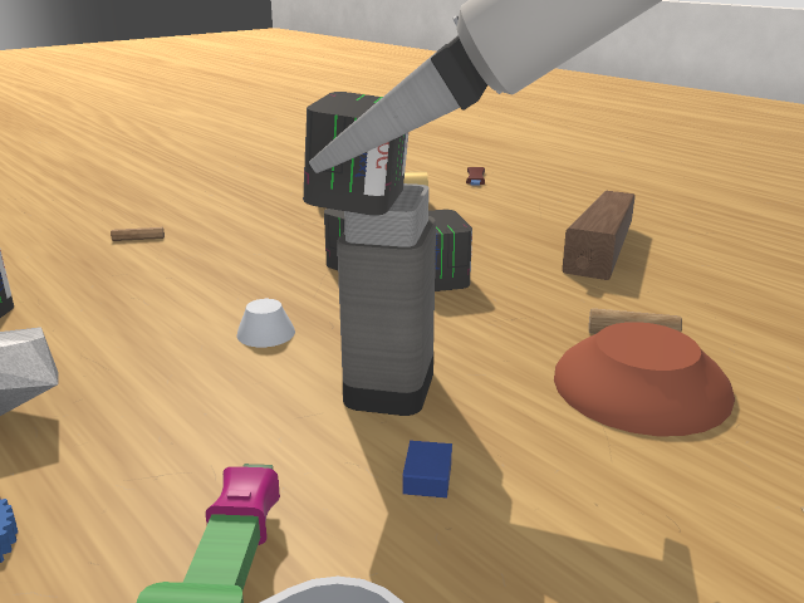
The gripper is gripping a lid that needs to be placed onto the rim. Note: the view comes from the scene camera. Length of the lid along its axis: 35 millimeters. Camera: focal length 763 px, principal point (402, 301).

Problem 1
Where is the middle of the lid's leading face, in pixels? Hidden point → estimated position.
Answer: (355, 194)

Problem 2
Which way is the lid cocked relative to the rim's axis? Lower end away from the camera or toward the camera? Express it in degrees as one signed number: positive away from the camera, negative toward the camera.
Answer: 1

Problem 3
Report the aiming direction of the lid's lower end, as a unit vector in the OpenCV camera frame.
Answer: [-0.10, 0.89, 0.44]

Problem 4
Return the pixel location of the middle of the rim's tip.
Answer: (388, 196)

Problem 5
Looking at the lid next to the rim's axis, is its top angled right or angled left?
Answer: right

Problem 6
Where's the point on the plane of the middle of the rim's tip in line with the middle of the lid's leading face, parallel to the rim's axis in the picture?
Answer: (355, 200)

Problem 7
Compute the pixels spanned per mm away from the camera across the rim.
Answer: 0.8

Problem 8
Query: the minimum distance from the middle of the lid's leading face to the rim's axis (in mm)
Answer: 14 mm
